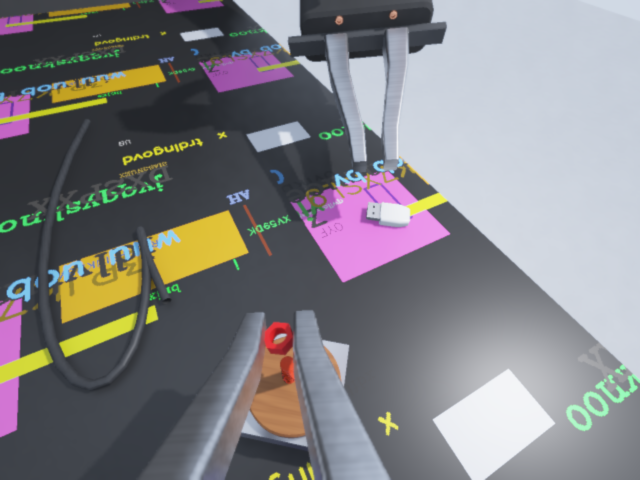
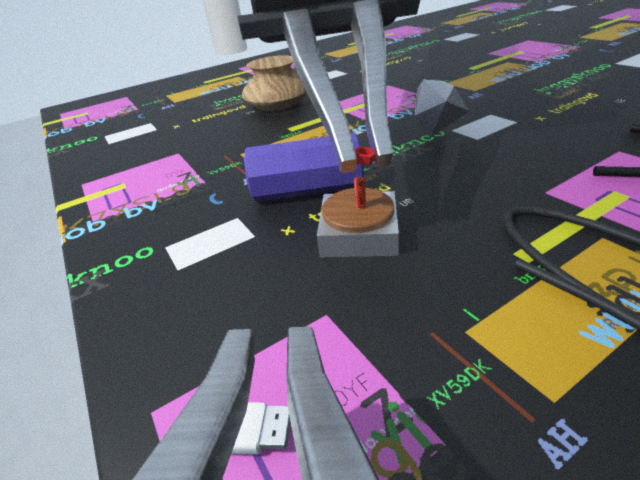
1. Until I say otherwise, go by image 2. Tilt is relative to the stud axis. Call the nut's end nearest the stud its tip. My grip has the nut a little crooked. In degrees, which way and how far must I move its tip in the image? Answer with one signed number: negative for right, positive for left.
-13°

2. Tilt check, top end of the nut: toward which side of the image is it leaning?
Right

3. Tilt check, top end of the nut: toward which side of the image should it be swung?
Left

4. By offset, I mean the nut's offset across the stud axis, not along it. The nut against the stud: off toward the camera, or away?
toward the camera

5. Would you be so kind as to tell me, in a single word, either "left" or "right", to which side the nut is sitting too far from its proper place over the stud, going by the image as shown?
right
